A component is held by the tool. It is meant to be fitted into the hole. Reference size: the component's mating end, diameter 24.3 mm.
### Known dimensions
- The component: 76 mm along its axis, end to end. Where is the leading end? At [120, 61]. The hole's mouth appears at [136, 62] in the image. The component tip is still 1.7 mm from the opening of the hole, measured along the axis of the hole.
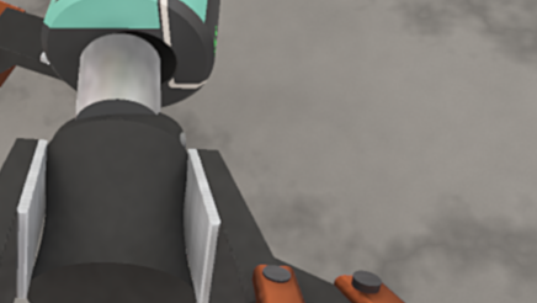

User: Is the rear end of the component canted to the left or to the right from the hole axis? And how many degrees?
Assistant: 7.8° right
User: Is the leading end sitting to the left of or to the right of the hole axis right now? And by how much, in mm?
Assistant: 5.0 mm left
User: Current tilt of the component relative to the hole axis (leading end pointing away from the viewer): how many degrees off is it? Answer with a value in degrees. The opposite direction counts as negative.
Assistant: -0.2
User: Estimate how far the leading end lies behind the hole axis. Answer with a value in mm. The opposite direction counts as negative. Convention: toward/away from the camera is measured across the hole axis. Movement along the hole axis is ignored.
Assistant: -0.7
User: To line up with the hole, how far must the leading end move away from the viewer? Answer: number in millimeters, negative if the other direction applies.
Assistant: 0.7
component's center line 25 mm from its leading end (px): [117, 125]
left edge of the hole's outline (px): [97, 53]
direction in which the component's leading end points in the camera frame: [0.04, -0.79, 0.62]
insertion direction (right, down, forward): [0.18, -0.76, 0.62]
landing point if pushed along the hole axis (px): [121, 57]
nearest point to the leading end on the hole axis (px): [135, 65]
